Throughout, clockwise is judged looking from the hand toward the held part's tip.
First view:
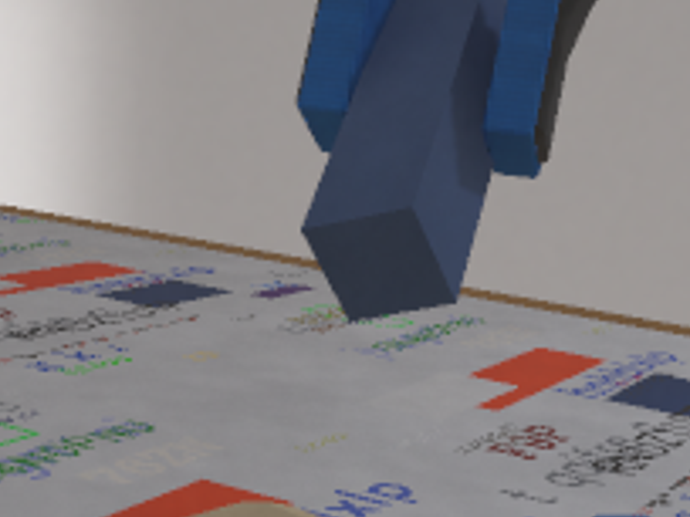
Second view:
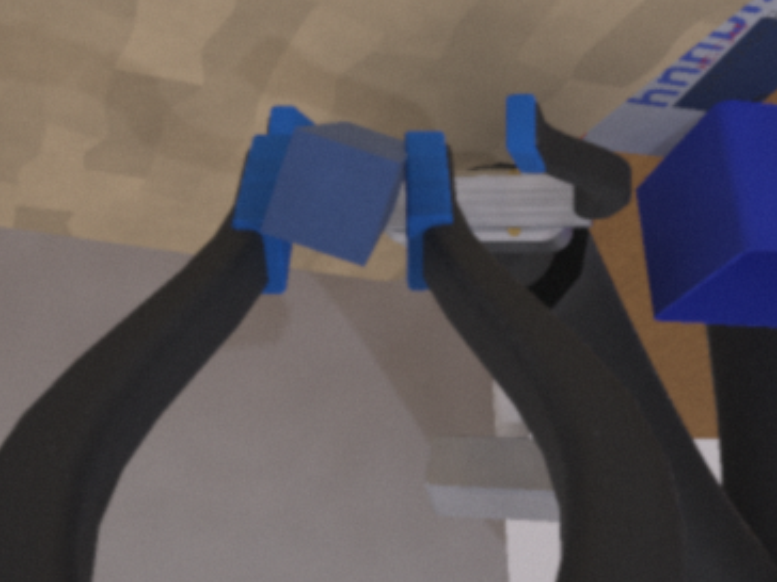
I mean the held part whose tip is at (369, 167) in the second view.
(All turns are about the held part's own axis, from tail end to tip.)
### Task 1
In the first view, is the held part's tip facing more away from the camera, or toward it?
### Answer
toward

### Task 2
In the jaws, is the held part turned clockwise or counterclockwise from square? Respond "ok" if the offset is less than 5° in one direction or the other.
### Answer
clockwise

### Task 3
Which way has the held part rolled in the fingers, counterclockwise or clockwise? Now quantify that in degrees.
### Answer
clockwise, 20°
